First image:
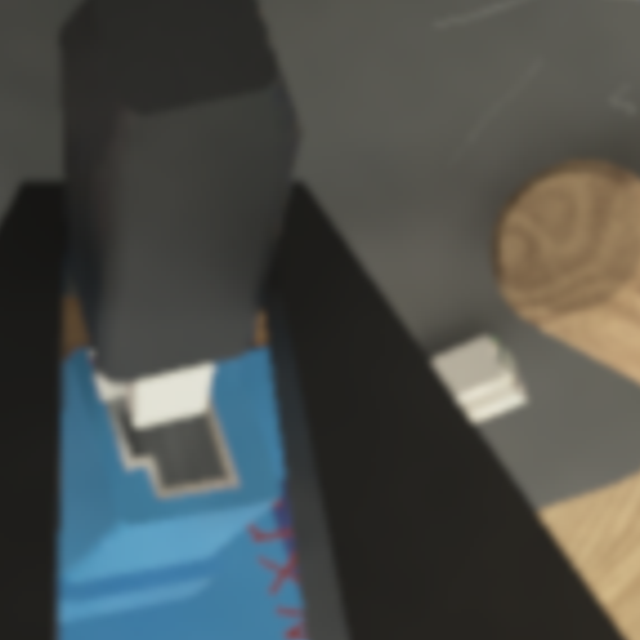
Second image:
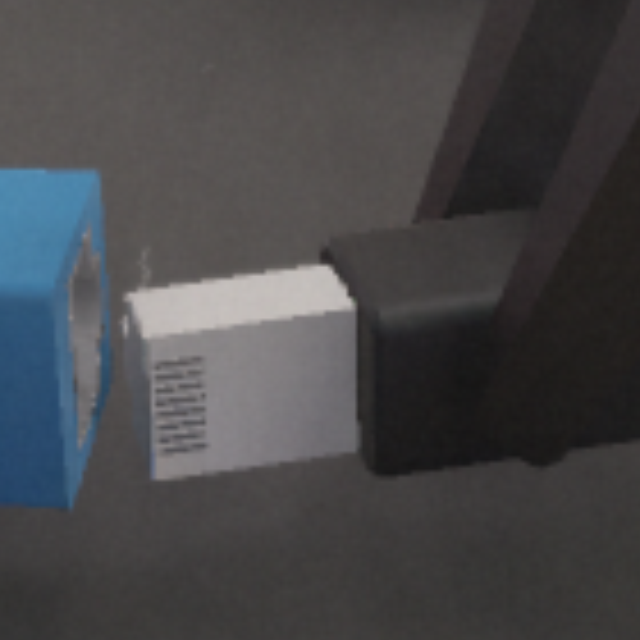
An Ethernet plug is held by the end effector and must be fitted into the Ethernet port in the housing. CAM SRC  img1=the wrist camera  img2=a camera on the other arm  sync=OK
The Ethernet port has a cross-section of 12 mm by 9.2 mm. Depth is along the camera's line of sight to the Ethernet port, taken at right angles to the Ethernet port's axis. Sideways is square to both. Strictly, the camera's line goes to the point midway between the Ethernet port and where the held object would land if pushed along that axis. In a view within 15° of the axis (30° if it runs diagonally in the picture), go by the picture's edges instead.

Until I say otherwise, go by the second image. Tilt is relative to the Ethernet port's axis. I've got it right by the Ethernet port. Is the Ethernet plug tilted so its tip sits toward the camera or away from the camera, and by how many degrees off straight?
Tip toward the camera, 18°

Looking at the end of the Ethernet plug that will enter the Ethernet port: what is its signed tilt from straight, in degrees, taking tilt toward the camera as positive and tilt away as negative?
18°

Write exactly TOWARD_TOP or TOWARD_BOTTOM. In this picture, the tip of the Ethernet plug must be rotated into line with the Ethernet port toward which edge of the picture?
TOWARD_TOP

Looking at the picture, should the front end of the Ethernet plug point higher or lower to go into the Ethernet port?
higher

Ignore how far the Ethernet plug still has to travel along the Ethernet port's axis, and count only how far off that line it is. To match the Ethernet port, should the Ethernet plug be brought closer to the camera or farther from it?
Closer

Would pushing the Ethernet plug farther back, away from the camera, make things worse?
Yes

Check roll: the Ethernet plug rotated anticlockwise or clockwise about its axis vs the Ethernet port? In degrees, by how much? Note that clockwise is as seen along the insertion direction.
2° clockwise
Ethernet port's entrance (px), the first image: (176, 425)
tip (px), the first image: (153, 363)
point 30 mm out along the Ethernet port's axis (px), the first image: (324, 274)
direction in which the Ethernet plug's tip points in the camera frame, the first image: [0.00, 0.42, 0.91]
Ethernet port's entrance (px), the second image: (84, 337)
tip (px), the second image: (138, 387)
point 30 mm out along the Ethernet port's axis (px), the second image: (535, 361)
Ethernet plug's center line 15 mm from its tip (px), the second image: (346, 356)
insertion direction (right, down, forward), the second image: [-0.96, -0.03, 0.28]
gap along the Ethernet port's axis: 3 mm
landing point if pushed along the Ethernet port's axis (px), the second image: (94, 384)
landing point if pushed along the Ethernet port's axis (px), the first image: (140, 377)
